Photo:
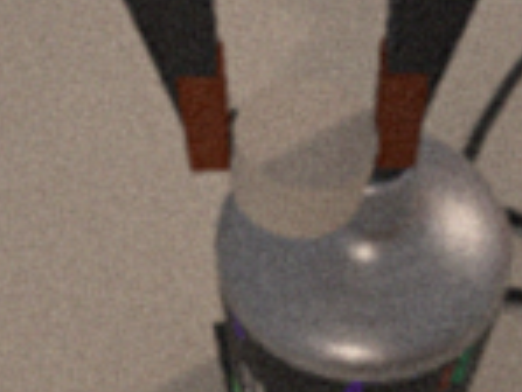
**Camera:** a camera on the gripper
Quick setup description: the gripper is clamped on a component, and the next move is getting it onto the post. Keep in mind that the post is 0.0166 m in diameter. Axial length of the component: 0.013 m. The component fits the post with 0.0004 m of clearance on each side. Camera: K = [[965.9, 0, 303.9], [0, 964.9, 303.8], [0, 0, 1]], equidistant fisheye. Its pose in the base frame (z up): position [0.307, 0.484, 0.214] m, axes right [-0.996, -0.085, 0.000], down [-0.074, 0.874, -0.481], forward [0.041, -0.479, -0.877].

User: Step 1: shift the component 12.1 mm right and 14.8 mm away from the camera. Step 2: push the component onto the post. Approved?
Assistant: Not yet. Swing the component's tail end 7° left, pivoting on its leading end. Then make that move, and guide it straight on.
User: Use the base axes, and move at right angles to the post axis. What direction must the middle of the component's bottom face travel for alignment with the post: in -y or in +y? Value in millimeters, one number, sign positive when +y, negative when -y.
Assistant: -15.1
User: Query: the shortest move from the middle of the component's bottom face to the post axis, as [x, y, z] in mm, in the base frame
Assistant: [-11.7, -15.1, 0.0]
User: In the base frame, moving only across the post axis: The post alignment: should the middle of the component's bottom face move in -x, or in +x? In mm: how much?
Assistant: -x, 11.7 mm
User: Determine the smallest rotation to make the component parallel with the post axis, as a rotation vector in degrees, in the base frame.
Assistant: [1, 7, 0]
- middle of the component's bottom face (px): (297, 181)
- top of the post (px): (372, 152)
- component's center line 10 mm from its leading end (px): (305, 143)
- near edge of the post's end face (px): (372, 191)
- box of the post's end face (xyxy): [325, 116, 420, 191]
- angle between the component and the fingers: 7°
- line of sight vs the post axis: 38°
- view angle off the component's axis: 35°
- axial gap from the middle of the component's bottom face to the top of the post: 10.8 mm
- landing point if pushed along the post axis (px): (297, 220)
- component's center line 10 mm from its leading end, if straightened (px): (296, 141)
